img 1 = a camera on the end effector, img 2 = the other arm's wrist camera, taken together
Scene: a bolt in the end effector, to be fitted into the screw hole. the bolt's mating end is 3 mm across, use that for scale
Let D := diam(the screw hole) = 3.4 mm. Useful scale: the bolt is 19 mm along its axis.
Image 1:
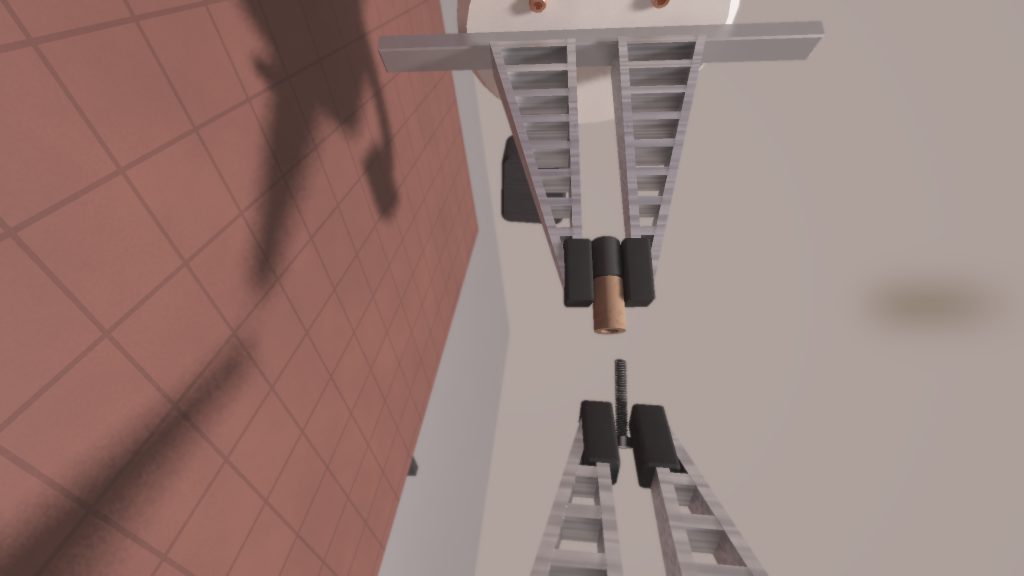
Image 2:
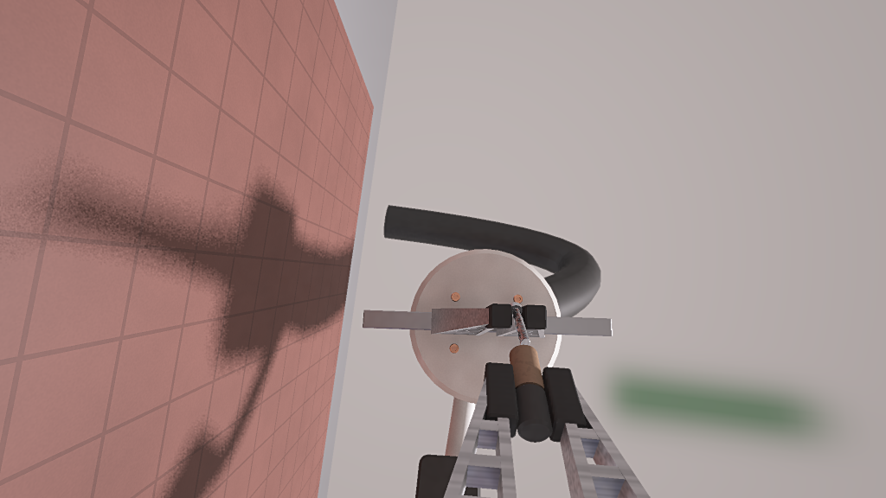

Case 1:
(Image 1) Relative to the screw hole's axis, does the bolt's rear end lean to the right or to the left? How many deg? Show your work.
Tip at (620, 360)
10 mm back along its center line: (621, 403)
If it were straight, that would be at (623, 404)
The difference has a component of 2.1 px to the left
At about 4.54 px/mm, that's 2.1 / 4.54 = 0.5 mm
Its rear end leans asin(0.5 / 10) = 3° that way, so its tip points to the right
Final answer: 3 deg left

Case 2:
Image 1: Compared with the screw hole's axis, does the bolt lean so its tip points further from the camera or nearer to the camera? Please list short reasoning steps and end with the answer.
If it were straight, the bolt would be seen about 82° from end-on
It's seen about 76° from end-on
Its rear end leans 82 - 76 = 6° nearer to the camera, so its tip points further from the camera
Final answer: Further

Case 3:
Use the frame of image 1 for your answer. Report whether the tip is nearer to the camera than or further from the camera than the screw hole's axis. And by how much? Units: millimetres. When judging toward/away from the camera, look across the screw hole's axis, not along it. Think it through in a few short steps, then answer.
Image 1: tip at (620, 360), screw hole at (609, 331)
Image 2: tip at (525, 343), screw hole at (523, 355)
Let g be the gap along the axis, d the offset away from image 1's camera, and s the offset to the right in image 1
s ≈ 2.0 mm
In image 1 it looks 6.9 mm out along the axis: 0.98 g + 0.21 d = 6.9
In image 2 it looks 3.4 mm out along the axis: 0.7 g + 0.65 d - 0.29 s = 3.4
Solving: g = 7.4 mm, d = -1.9 mm
Final answer: 1.9 mm nearer

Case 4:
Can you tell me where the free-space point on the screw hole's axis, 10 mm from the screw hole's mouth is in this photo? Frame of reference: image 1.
(612, 372)

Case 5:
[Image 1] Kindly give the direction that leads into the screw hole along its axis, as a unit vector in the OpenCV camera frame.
[0.01, -0.95, 0.31]

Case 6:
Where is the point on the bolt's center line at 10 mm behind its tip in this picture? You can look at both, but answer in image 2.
(519, 323)

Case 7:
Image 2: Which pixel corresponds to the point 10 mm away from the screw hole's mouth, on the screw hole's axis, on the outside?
(519, 331)

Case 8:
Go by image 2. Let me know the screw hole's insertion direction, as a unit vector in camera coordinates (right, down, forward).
[-0.07, 0.48, -0.88]

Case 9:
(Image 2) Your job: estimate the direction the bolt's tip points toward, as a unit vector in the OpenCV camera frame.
[-0.01, 0.41, -0.91]

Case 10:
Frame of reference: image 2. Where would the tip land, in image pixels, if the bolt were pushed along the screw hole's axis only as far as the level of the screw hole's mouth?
(528, 361)

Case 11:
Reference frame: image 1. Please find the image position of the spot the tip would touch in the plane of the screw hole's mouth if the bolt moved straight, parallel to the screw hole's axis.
(618, 329)

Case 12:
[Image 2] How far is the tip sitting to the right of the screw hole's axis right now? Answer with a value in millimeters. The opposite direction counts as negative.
1.1

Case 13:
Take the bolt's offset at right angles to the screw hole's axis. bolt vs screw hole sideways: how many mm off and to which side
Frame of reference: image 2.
1.1 mm, right
